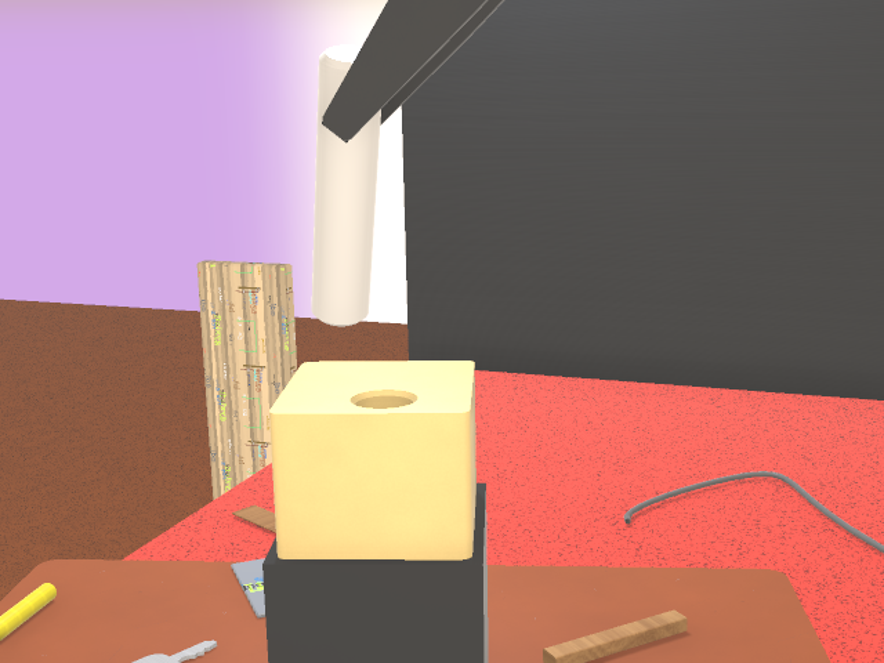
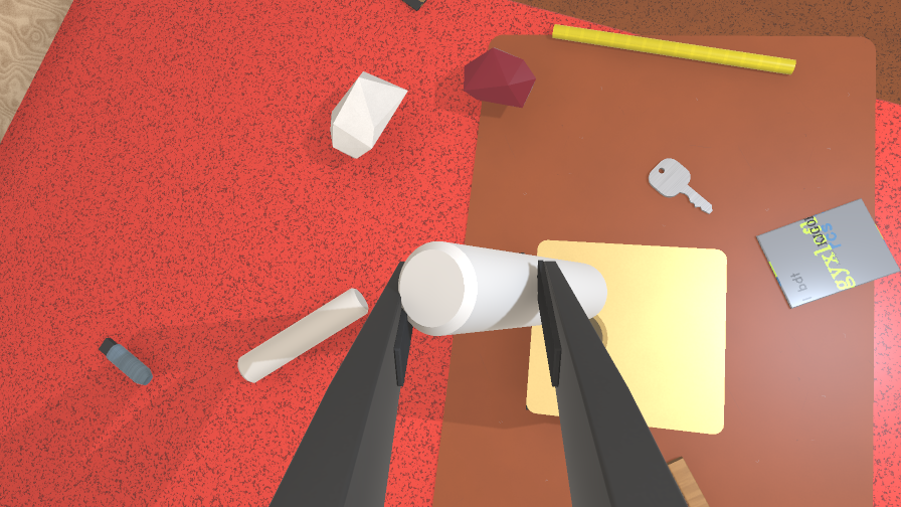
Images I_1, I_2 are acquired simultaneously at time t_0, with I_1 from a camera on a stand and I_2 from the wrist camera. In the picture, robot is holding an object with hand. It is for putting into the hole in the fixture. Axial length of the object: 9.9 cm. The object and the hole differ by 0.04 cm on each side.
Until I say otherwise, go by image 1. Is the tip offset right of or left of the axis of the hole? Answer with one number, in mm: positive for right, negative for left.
-15
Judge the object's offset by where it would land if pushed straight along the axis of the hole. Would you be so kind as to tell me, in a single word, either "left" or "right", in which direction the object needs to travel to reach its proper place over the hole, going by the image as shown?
right
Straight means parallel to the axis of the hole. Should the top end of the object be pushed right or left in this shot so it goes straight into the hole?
Left.
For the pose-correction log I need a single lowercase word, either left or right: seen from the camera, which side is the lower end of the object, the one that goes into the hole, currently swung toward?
left
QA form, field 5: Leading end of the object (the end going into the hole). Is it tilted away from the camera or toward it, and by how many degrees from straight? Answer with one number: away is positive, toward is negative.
20°
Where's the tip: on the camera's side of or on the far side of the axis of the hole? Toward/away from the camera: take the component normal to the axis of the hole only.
Far side
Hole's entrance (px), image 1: (384, 398)
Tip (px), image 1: (340, 314)
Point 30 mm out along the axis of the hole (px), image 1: (381, 320)
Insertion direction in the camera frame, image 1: [0.02, 0.98, 0.22]
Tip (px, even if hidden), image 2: (580, 291)
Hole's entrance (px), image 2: (576, 336)
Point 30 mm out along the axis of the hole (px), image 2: (576, 333)
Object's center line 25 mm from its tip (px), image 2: (555, 291)
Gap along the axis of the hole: 33 mm
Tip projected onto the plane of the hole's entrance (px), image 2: (579, 300)
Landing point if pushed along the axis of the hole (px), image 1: (343, 398)
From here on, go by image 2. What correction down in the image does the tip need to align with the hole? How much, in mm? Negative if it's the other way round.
15
